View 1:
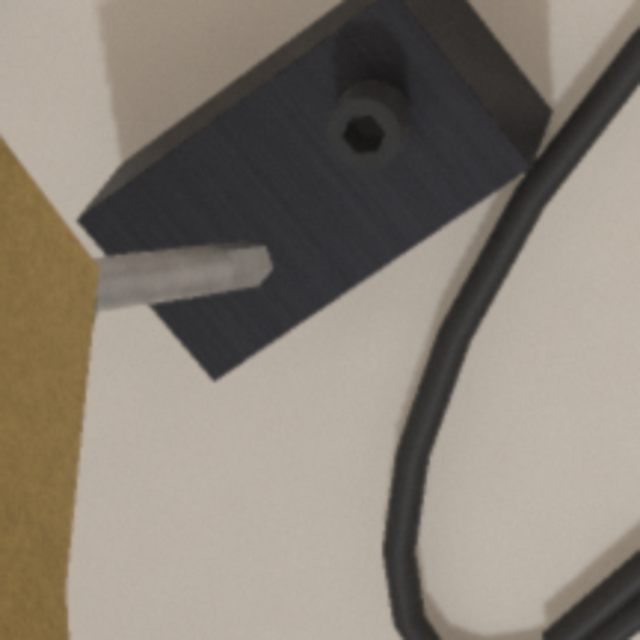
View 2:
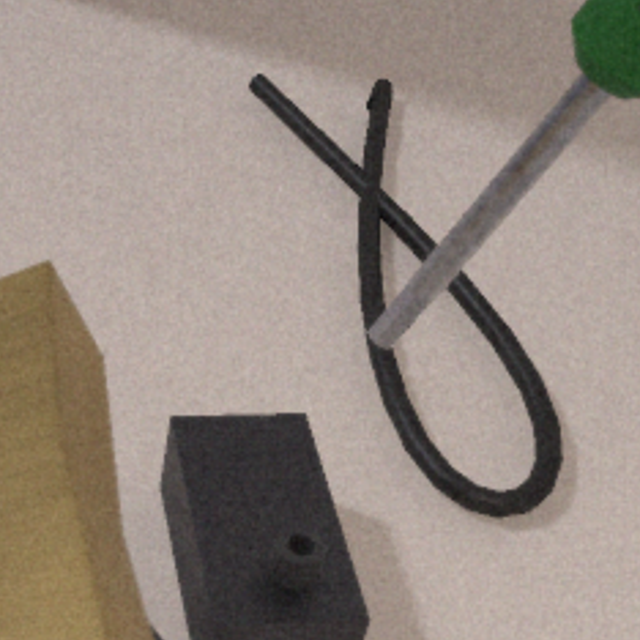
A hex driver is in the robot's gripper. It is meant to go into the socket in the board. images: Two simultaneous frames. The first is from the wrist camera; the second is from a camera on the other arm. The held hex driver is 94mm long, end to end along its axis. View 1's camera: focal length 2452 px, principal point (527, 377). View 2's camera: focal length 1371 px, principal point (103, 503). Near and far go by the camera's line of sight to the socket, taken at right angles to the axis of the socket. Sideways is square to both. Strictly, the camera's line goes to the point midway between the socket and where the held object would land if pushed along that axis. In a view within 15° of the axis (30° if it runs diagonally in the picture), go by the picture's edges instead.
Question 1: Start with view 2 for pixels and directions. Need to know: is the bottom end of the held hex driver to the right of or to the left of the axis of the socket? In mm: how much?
3.2 mm right
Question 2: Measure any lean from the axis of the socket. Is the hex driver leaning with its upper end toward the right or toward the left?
Its upper end is leaning toward the right.
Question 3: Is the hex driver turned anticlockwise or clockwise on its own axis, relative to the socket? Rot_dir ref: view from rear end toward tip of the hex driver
clockwise
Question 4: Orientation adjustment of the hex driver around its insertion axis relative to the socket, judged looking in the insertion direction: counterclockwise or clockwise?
counterclockwise
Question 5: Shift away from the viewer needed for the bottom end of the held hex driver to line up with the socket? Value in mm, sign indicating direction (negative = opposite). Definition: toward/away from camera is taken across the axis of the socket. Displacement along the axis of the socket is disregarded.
-1.3
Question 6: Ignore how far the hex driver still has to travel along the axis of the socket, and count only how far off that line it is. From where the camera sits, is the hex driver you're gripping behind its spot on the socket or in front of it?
Behind
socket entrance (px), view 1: (363, 134)
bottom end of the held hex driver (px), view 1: (252, 263)
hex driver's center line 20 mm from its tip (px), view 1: (167, 275)
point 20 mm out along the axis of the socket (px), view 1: (325, 201)
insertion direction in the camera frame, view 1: [0.14, -0.43, 0.89]
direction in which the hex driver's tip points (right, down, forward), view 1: [0.26, -0.10, 0.96]
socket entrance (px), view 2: (301, 544)
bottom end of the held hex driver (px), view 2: (380, 339)
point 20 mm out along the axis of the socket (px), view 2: (324, 457)
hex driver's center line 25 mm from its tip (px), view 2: (491, 208)
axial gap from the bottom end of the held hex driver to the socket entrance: 43.2 mm
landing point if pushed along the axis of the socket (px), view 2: (322, 544)
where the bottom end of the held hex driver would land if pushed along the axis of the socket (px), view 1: (344, 110)
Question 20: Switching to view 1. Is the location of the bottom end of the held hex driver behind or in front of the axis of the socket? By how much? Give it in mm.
1.4 mm in front
